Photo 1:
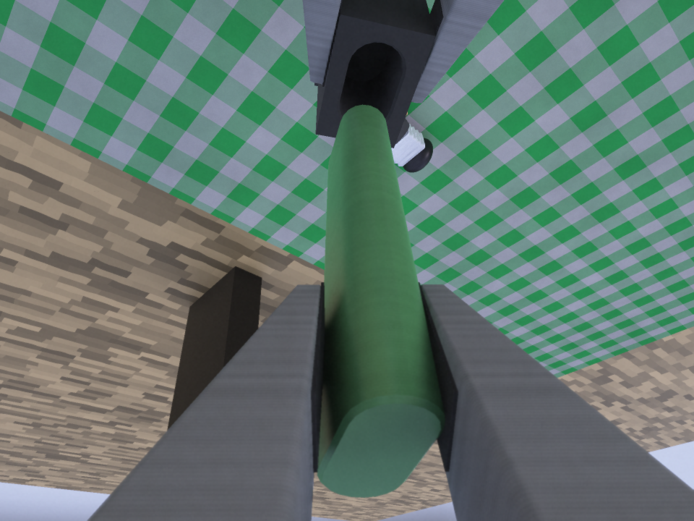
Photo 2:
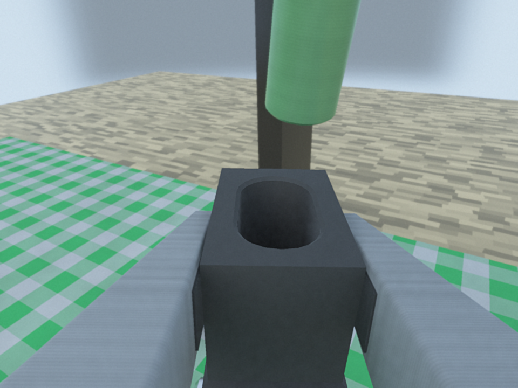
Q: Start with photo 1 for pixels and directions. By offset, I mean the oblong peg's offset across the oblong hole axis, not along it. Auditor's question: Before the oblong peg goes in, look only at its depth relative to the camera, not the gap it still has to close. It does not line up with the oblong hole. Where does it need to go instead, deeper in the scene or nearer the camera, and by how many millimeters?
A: Nearer the camera, 5.0 mm
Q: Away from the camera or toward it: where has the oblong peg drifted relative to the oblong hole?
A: Away from it
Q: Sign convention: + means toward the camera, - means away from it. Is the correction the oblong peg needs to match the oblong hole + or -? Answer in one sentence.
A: The correction is +.
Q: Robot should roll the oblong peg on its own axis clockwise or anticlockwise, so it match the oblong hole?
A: anticlockwise
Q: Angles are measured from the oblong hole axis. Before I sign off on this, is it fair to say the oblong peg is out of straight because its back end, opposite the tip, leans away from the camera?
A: No
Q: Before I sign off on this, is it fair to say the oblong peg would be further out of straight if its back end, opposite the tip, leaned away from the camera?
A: No
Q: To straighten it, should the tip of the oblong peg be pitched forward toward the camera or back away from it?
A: The tip should be pitched forward toward the camera.
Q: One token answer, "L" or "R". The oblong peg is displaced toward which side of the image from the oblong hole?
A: L
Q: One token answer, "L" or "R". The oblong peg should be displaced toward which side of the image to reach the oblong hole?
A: R
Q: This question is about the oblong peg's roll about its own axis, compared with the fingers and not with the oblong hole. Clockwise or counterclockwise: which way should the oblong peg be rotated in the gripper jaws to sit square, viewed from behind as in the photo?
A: Counterclockwise
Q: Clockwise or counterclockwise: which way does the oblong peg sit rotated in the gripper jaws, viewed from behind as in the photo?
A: Clockwise
